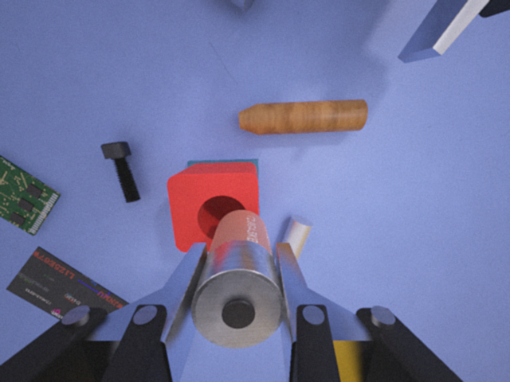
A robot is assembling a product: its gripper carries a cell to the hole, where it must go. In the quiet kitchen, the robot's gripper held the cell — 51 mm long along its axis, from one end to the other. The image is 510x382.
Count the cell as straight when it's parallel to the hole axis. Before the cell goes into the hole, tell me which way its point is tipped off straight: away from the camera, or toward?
Away

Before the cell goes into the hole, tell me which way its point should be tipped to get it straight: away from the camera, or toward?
Toward

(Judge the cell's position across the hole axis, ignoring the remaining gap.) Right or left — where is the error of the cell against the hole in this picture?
Right

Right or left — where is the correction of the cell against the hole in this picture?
Left

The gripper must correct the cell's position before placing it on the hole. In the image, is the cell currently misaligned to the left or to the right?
To the right

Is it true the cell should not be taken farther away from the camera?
Yes
